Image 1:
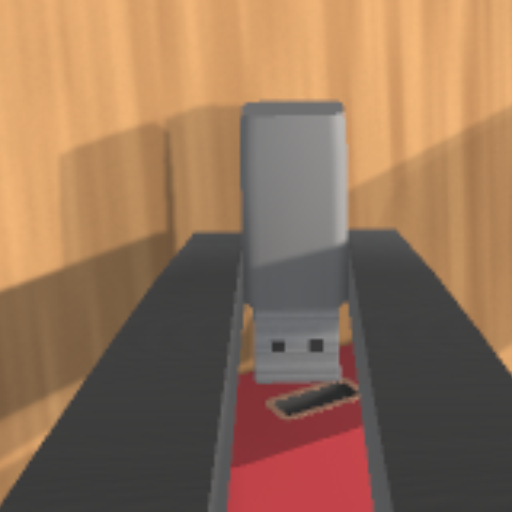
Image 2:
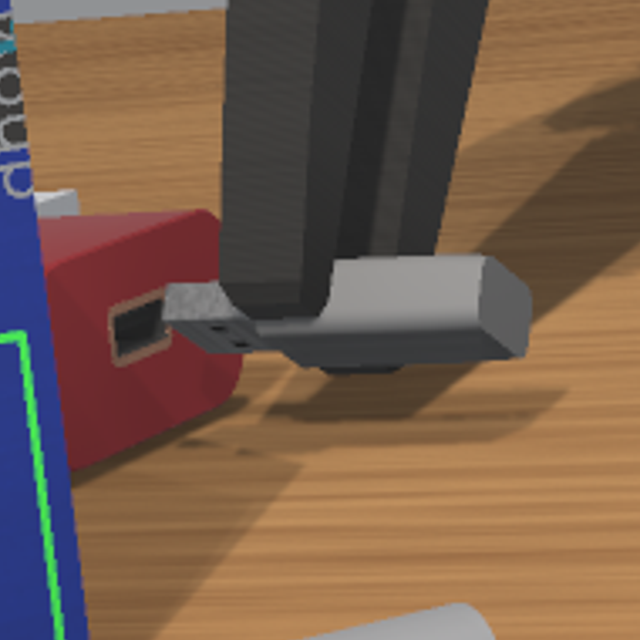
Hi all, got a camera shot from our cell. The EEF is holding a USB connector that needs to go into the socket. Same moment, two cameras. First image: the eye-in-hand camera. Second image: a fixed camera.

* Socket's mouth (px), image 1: (316, 398)
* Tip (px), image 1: (297, 376)
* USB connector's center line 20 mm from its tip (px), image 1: (295, 243)
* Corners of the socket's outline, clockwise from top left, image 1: (271, 402), (342, 381), (360, 394), (287, 416)
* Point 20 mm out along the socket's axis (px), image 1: (314, 268)
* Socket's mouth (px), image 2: (140, 327)
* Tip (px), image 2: (187, 319)
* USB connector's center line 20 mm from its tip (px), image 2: (346, 313)
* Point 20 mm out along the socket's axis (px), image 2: (298, 321)
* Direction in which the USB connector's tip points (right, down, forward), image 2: [-0.91, 0.04, 0.41]
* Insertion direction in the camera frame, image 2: [-0.91, 0.04, 0.41]
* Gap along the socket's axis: 4 mm
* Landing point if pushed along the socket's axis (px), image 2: (153, 320)
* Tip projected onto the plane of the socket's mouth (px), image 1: (298, 404)

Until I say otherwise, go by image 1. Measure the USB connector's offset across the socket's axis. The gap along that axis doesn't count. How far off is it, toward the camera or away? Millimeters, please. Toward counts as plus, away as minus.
+2 mm

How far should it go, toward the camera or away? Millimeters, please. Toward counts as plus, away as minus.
-2 mm

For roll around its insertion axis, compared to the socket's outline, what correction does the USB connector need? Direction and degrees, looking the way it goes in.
Counterclockwise 30°

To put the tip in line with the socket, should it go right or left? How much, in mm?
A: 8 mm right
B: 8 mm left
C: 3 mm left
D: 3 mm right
D

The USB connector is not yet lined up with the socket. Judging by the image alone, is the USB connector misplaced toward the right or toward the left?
Toward the left

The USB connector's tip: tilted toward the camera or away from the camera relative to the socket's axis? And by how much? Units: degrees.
0 deg
